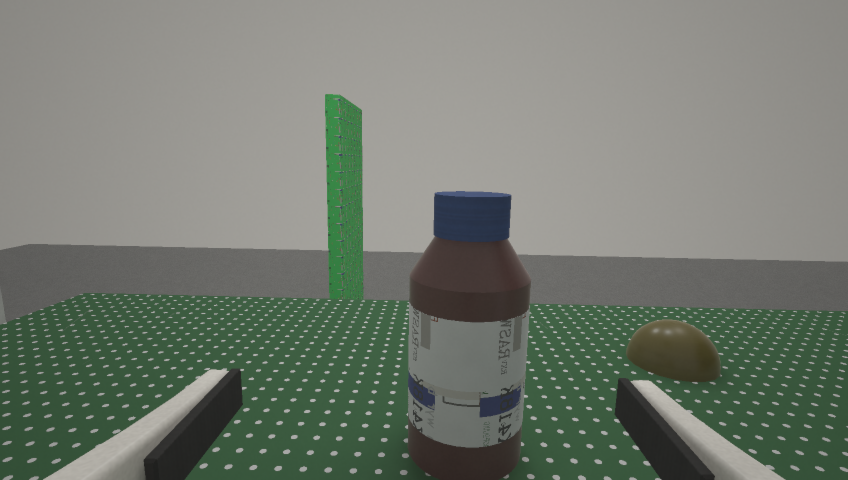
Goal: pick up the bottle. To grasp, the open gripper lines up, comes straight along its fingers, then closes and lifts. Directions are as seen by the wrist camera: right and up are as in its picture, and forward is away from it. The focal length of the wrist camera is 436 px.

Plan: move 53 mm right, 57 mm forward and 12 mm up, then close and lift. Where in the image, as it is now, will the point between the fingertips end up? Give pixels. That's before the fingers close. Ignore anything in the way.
(568, 304)

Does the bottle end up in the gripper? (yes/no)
no
